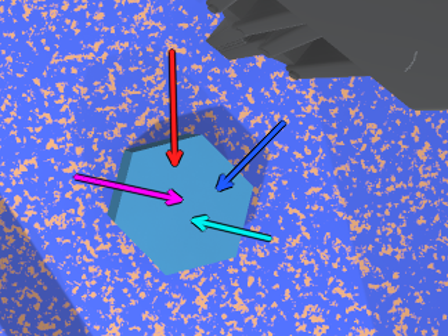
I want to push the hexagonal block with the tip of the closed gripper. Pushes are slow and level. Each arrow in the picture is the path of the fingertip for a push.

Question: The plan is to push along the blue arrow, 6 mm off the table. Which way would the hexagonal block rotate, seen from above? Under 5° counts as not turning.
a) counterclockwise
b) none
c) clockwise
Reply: c
